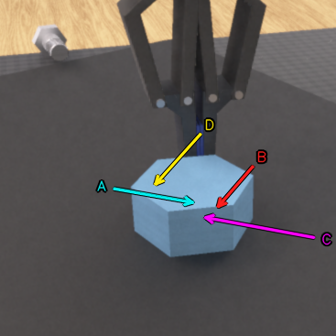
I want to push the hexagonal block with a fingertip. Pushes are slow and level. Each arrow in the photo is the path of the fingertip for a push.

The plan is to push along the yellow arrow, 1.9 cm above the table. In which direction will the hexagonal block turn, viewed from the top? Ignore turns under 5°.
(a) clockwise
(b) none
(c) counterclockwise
c
